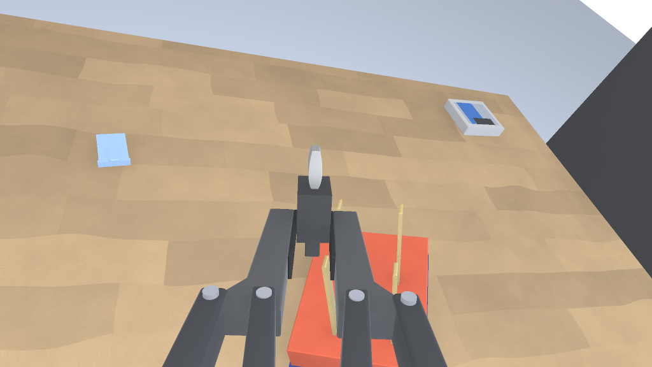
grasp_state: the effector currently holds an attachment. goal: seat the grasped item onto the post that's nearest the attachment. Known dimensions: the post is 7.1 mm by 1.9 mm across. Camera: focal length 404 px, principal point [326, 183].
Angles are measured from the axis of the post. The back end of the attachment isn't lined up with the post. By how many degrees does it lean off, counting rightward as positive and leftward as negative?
+10°
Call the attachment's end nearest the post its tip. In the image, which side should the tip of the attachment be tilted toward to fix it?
Right
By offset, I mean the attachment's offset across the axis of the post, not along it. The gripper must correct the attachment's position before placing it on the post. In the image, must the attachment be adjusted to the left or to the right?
To the right
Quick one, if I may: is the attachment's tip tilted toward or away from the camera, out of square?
Toward
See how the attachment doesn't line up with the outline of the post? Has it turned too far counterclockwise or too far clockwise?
counterclockwise
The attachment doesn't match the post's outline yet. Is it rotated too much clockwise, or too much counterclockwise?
It's rotated too much counterclockwise.
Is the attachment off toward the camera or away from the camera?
toward the camera
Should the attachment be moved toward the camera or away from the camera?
away from the camera
